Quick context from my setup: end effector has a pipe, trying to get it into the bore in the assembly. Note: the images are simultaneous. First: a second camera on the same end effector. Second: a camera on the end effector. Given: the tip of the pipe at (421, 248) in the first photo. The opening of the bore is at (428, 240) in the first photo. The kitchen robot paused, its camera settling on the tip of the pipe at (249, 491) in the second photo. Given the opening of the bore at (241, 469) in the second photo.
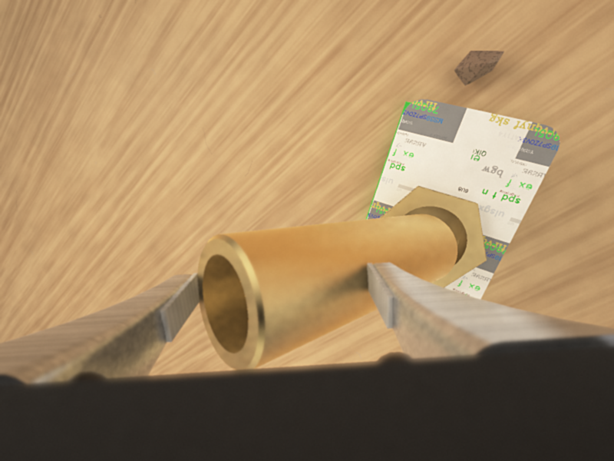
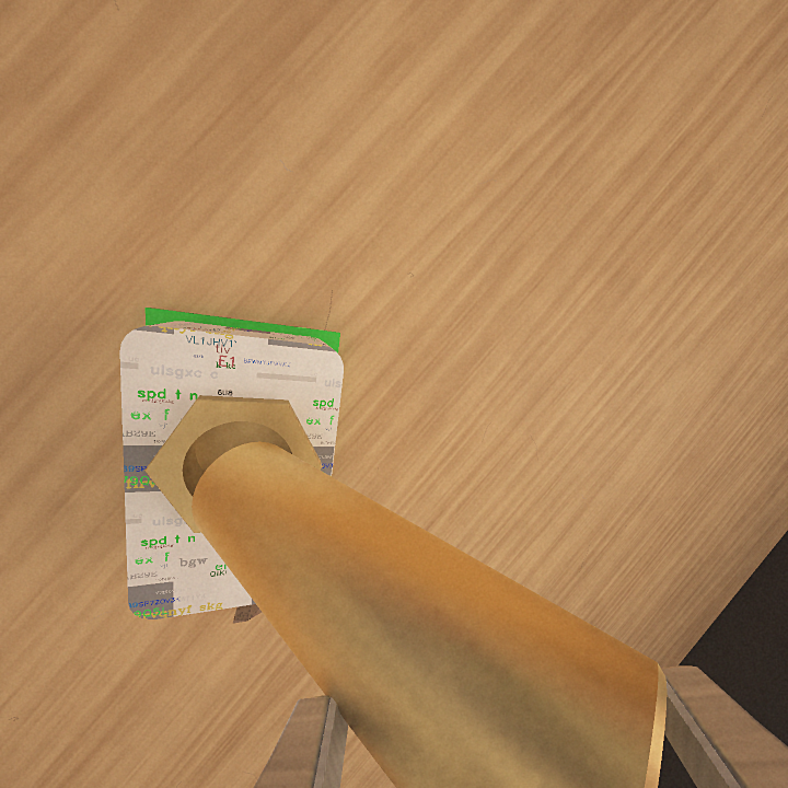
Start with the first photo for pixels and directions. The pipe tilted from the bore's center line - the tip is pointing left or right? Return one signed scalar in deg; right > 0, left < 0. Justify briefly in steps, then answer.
Tip at (421, 248)
50 mm back along its center line: (368, 262)
If it were straight, that would be at (426, 281)
The difference has a component of 59.0 px left
At about 2.53 px/mm, that's 59.0 / 2.53 = 23.3 mm
Its tail end leans asin(23.3 / 50) = 28° that way, so its tip points right
Answer: 28

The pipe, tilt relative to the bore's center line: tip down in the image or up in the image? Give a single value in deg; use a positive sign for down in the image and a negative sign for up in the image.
3

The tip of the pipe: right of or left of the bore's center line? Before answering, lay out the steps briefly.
Tip at (421, 248), bore at (428, 240)
Gap along the axis ≈ 20.1 mm
Pushed straight in, it lands at (420, 239)
Its miss has a component of 8.0 px left
Scale that way ≈ 1.74 px/mm
Offset = 8.0 / 1.74 = 4.6 mm
Answer: left

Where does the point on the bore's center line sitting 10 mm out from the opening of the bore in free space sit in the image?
(429, 244)

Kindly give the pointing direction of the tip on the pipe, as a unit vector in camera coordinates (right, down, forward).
[0.73, -0.09, 0.68]

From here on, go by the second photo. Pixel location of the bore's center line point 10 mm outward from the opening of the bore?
(238, 480)

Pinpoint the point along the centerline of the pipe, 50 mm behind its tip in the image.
(331, 560)

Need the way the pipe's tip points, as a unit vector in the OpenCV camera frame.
[-0.74, -0.18, 0.65]

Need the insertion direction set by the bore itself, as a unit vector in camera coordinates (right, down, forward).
[-0.33, -0.25, 0.91]

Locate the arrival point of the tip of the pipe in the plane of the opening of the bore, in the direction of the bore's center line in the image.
(252, 466)
